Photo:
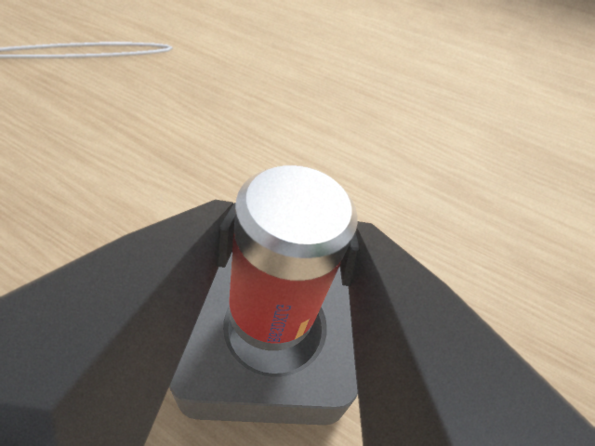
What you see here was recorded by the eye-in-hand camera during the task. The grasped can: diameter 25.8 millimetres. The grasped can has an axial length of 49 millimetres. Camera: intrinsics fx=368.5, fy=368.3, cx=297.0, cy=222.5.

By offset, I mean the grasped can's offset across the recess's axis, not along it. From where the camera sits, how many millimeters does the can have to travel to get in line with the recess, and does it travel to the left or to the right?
1.9 mm, to the right
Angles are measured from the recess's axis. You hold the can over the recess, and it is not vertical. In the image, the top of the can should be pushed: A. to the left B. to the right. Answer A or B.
A
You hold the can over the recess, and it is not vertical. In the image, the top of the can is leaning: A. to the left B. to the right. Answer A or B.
B
